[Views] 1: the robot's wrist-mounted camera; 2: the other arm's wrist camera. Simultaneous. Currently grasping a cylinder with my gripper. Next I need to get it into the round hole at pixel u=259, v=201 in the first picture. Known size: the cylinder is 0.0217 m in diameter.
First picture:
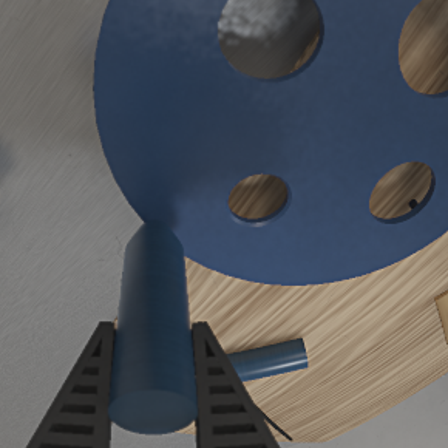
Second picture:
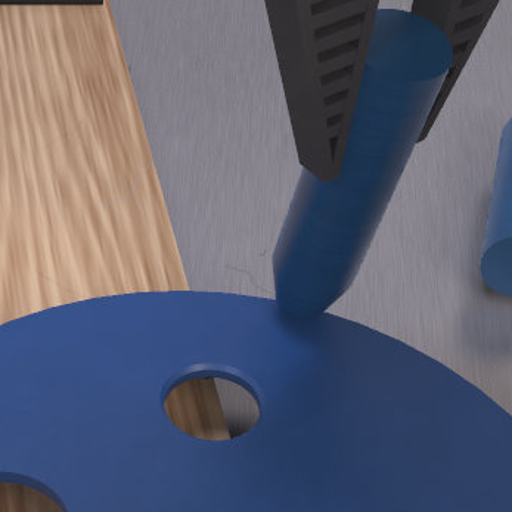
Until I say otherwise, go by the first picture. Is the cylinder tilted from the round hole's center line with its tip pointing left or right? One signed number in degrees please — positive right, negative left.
-2
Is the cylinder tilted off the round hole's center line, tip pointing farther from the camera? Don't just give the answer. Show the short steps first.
If it were straight, the cylinder would be seen about 43° from end-on
It's seen about 33° from end-on
Its tail end leans 43 - 33 = 10° closer to the camera, so its tip points farther from the camera
Final answer: yes
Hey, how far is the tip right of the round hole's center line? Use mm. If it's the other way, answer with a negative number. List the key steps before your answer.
Tip at (154,234), round hole at (259,201)
Gap along the axis ≈ 2.8 mm
Pushed straight in, it lands at (154,230)
Its miss has a component of 108.2 px left
Scale that way ≈ 2.58 px/mm
Offset = 108.2 / 2.58 = 41.9 mm
Final answer: -41.9
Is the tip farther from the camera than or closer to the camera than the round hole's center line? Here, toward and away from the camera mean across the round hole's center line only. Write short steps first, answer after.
The first picture: tip at (154,234), round hole at (259,201)
The second picture: tip at (300,299), round hole at (212,400)
Let g be the gap along the axis, d the offset away from the first picture's camera, and s the offset to the right in the first picture
s ≈ -41.9 mm
In the first picture it looks 0.2 mm out along the axis: 0.65 g + 0.74 d + 0.16 s = 0.2
In the second picture it looks 19.4 mm across the axis (right is positive): -0.81 d - 0.59 s = 19.4
Solving: g = 3.1 mm, d = 6.6 mm
Final answer: farther
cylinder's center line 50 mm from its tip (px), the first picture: (153,329)
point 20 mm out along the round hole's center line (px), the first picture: (270,237)
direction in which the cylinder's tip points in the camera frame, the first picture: [0.01, -0.51, 0.86]
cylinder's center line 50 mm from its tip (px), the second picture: (358,153)
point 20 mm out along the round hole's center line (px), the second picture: (220,341)
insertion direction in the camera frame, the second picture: [-0.03, 0.60, 0.80]
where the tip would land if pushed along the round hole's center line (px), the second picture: (299,307)
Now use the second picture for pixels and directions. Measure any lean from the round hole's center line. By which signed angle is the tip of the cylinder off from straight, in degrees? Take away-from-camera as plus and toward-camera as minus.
+7°
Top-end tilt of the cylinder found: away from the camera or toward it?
The top end is tilted 7° toward the camera.
